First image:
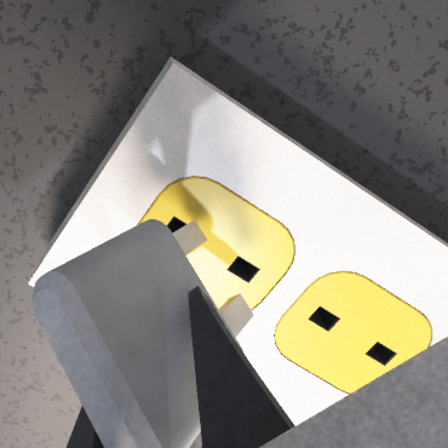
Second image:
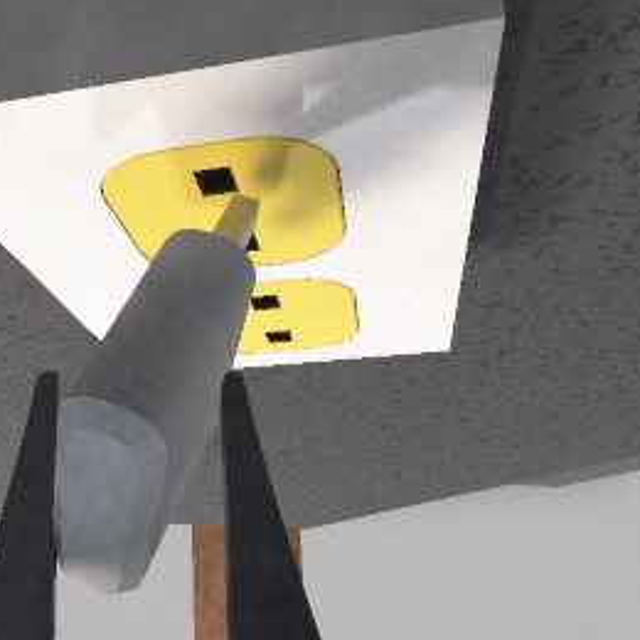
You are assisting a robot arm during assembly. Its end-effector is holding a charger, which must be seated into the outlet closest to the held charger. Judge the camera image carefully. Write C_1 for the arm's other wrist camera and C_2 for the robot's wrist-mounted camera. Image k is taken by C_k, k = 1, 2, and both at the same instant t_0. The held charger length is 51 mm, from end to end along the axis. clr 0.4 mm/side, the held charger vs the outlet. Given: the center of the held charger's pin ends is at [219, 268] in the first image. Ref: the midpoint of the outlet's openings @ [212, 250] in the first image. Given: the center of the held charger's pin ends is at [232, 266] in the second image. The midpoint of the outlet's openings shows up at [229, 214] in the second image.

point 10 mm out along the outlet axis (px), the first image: [216, 269]
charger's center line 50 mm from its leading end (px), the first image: [90, 379]
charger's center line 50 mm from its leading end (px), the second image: [98, 514]
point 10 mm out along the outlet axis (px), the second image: [231, 273]
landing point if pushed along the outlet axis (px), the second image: [230, 217]
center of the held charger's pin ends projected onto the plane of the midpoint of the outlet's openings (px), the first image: [215, 252]

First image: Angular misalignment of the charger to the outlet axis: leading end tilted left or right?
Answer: right

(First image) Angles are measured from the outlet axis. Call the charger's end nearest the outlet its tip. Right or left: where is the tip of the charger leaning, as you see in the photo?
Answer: right

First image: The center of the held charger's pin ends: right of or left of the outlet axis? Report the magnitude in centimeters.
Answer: right, 0.07 cm

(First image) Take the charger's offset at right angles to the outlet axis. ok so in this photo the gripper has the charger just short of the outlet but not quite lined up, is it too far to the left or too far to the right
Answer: too far to the right

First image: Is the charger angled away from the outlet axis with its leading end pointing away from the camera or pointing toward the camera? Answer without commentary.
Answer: away

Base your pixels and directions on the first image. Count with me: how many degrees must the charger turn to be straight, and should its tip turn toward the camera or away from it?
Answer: 12.8 degrees, toward the camera.

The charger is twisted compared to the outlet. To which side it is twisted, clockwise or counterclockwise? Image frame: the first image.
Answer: Clockwise

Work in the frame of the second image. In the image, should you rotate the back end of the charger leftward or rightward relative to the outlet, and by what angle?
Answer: Rightward, 20.2°
